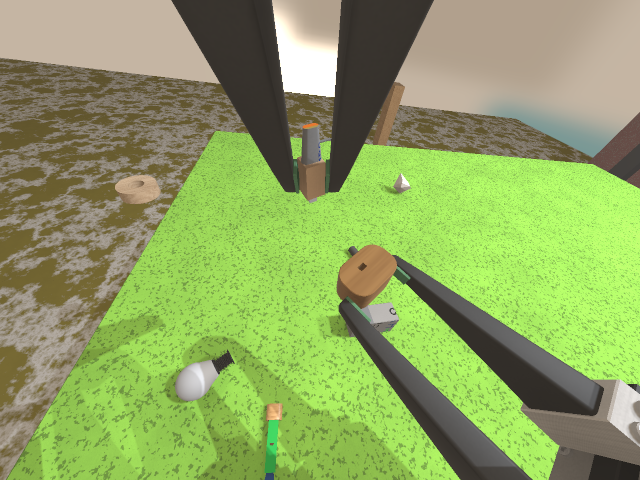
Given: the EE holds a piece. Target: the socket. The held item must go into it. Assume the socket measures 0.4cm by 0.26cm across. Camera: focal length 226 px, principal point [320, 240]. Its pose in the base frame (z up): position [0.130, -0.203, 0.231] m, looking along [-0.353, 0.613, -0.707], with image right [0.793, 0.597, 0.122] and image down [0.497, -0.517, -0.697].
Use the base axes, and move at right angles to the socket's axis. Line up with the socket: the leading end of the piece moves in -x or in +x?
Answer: +x

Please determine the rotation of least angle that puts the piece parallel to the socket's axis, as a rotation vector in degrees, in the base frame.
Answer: [0, 0, 0]

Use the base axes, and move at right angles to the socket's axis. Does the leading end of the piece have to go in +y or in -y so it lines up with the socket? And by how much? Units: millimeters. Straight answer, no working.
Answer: -y, 6.0 mm

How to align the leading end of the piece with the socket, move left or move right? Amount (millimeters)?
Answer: right, 26.0 mm

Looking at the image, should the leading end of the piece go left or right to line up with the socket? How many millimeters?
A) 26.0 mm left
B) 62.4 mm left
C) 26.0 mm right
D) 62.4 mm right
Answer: C

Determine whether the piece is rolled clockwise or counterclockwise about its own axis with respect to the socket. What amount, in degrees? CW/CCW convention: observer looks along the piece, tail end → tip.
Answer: Can't tell exactly from this view: somewhere between 21.0 deg clockwise and 13.0 deg counterclockwise. A closer look or another angle would help.

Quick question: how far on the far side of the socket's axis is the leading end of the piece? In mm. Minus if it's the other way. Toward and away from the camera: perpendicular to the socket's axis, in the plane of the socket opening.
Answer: 21.9

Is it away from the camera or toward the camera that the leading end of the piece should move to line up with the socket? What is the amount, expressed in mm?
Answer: toward, 21.9 mm

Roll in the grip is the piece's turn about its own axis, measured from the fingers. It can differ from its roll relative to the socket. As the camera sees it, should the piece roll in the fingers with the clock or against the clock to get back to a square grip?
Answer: with the clock

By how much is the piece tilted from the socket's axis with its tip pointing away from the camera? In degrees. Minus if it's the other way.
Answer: 0.0

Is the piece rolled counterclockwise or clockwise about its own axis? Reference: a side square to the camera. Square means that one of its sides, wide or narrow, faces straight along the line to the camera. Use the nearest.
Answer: counterclockwise

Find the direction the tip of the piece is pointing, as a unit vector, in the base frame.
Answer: [0.00, 0.18, -0.98]

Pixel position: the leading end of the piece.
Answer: [312, 200]

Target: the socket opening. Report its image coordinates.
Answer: [362, 266]

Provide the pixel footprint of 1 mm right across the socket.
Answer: 2.2

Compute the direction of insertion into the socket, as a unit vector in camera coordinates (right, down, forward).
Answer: [-0.01, 0.59, 0.81]

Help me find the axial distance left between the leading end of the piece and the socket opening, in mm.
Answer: 16.4 mm

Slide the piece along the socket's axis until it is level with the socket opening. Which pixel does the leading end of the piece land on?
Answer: [312, 223]

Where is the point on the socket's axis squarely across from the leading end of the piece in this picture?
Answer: [369, 246]

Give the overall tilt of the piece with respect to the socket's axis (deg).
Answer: 0.0 deg
